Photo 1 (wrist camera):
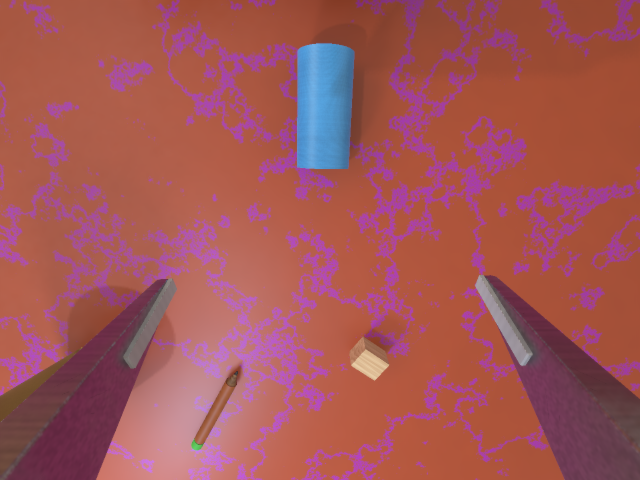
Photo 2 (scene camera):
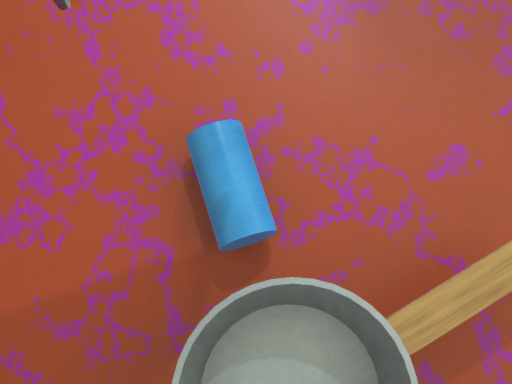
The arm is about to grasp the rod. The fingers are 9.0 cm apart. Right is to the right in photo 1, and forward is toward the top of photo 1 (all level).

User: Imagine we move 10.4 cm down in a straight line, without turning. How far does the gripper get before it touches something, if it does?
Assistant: All the way
